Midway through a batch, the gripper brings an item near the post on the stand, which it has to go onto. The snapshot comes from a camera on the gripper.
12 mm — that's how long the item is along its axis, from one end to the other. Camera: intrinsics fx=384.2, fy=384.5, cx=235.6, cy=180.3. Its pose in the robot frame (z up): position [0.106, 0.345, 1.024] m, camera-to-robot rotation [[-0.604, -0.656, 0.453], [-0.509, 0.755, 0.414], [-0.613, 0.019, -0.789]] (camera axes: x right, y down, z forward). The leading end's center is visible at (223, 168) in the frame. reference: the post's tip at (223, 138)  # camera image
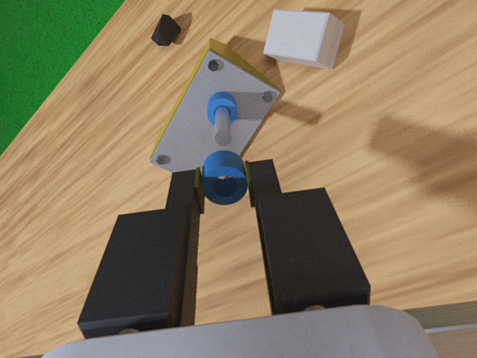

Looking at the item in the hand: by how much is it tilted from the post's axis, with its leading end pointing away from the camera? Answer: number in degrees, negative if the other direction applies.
-2
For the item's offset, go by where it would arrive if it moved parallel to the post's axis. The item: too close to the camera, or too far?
Too close
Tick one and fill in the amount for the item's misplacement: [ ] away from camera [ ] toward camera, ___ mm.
Toward camera, 3.0 mm
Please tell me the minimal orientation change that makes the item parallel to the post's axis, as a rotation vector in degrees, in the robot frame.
[1, 2, 1]
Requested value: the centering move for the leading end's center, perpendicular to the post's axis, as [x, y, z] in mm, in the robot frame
[-1.2, 2.4, -1.4]
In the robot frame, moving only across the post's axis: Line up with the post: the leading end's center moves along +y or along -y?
+y
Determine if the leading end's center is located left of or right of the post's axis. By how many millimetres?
left, 0.3 mm
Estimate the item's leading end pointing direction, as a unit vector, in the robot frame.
[0.77, -0.02, -0.63]
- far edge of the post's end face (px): (223, 145)
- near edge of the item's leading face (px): (222, 149)
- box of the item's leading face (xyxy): [202, 149, 244, 186]
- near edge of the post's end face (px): (222, 130)
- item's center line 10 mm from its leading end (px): (224, 182)
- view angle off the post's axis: 24 deg
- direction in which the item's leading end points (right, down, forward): [-0.07, -0.54, 0.84]
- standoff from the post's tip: 35.6 mm
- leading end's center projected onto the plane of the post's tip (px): (222, 132)
